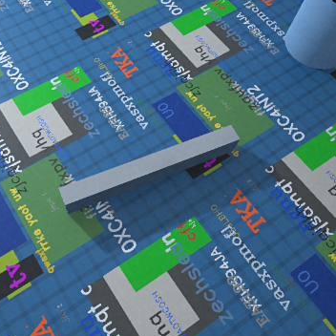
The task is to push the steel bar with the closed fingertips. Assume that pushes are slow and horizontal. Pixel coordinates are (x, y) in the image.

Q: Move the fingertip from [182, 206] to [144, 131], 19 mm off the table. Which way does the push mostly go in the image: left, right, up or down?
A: up

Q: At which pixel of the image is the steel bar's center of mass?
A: [151, 168]

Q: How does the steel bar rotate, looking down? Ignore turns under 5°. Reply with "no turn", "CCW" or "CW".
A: CCW
